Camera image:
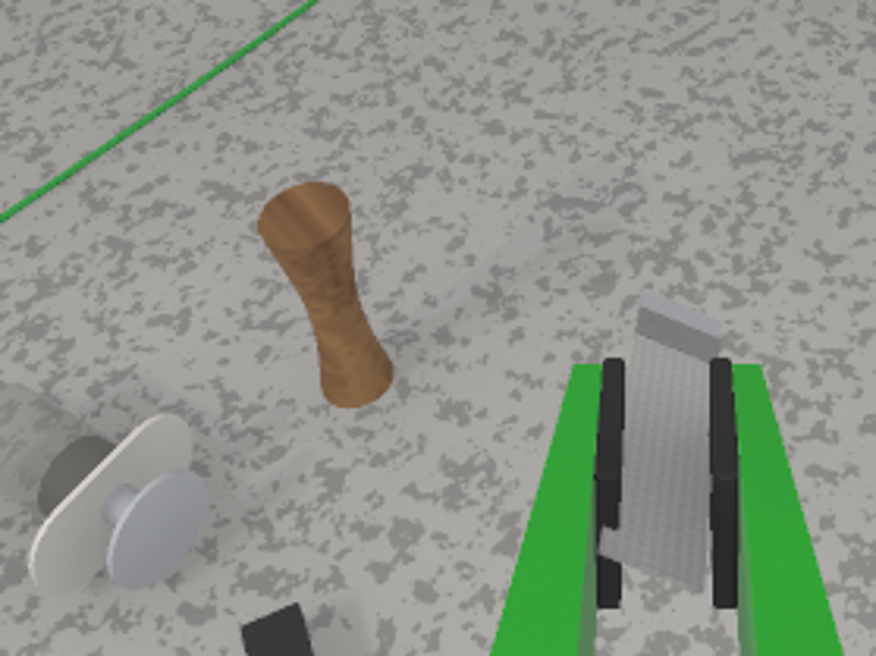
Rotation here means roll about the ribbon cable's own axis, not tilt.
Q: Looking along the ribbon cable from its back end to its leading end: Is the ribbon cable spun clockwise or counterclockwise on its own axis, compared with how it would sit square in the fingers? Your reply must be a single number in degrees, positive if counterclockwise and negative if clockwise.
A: -23
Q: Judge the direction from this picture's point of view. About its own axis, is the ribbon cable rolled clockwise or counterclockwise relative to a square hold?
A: Clockwise
